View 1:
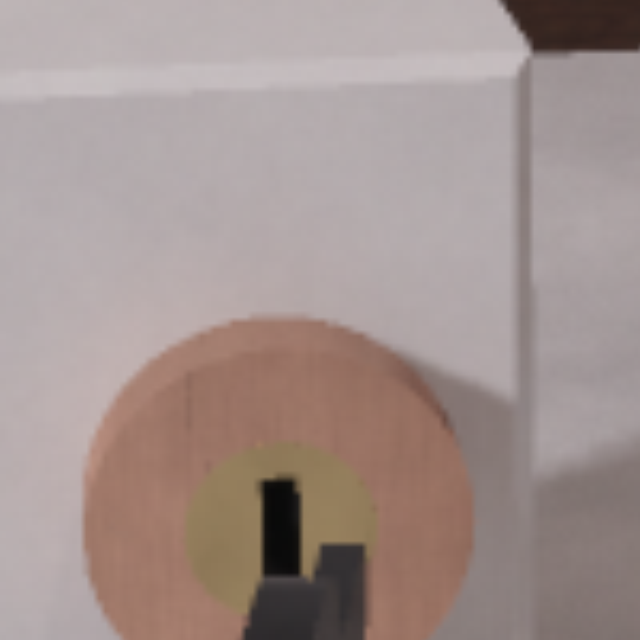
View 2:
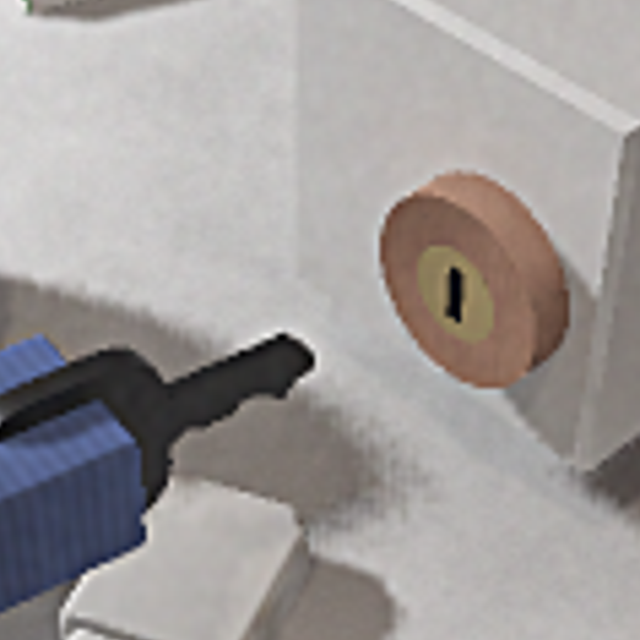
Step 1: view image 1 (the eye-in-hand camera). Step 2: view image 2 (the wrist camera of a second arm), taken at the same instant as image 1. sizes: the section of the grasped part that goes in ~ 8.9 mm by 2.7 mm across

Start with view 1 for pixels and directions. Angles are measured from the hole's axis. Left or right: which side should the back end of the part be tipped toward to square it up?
Right
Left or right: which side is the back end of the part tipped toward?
Left
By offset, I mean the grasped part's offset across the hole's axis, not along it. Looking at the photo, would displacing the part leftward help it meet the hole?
Yes
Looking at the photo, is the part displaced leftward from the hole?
No
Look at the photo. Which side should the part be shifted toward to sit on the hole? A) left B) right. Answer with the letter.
A
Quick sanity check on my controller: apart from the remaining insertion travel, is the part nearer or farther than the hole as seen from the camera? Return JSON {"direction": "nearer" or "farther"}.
{"direction": "nearer"}
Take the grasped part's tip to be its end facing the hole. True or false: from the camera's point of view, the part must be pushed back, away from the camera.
True
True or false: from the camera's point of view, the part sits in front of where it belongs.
True
